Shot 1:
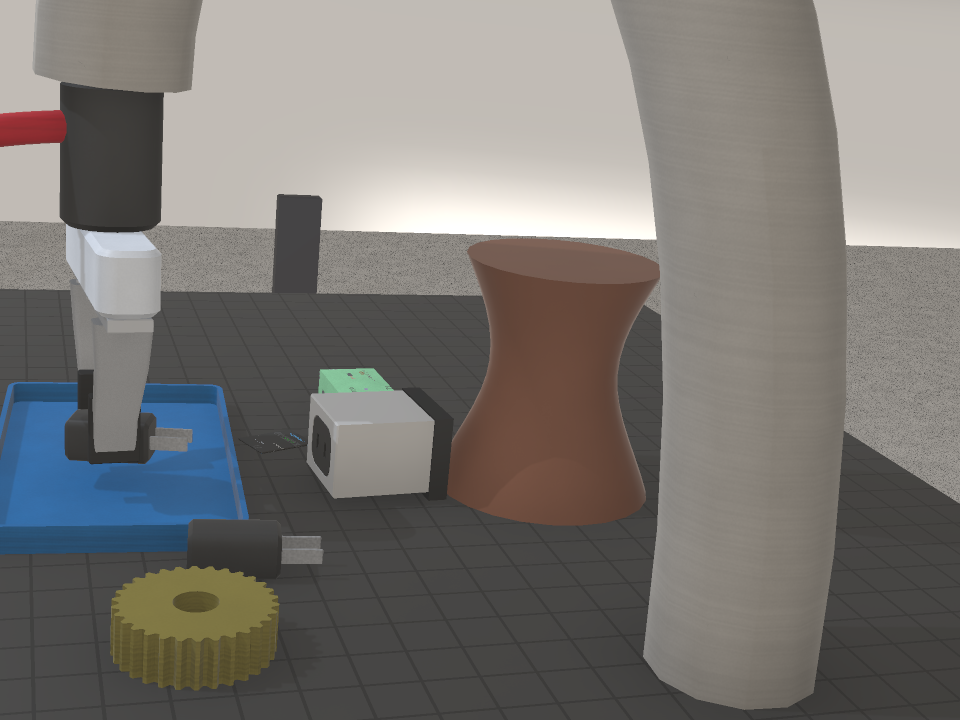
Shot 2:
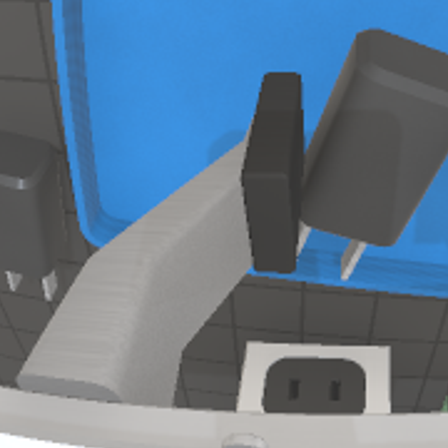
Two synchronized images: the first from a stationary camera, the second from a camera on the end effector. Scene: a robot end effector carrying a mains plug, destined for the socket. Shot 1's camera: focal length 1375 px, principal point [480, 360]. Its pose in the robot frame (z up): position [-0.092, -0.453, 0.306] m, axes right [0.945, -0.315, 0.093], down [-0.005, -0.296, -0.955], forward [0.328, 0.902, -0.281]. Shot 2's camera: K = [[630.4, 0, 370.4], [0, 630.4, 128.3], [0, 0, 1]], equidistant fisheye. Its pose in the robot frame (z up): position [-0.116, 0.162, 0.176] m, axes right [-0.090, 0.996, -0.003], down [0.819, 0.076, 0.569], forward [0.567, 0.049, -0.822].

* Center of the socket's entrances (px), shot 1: [321, 445]
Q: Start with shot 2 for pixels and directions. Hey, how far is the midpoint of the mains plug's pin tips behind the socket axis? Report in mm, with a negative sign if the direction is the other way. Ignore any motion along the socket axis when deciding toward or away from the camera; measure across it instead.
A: -5.1
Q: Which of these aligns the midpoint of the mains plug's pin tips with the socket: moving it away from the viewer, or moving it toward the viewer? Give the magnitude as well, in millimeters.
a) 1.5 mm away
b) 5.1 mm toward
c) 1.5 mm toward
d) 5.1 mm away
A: d
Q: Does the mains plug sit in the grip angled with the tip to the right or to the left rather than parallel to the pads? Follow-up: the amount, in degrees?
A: Left, 21 degrees
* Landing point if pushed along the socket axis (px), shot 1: [319, 434]
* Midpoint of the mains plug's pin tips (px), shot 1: [190, 440]
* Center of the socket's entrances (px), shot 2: [314, 389]
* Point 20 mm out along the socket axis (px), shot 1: [280, 447]
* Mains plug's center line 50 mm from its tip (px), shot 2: [406, 85]
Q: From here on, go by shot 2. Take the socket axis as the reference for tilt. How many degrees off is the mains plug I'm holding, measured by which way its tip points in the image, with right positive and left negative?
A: -21°
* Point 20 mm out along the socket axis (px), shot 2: [311, 353]
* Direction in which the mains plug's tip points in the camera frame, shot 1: [1.00, 0.05, 0.04]
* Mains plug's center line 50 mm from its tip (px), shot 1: [82, 434]
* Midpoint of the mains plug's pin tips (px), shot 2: [317, 263]
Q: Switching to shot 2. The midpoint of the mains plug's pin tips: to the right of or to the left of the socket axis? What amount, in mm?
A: Right, 3.1 mm
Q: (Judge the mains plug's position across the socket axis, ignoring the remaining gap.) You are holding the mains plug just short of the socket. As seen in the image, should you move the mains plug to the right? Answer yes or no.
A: No
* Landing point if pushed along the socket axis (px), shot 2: [325, 402]
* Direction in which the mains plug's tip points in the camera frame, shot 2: [-0.38, 0.78, 0.50]
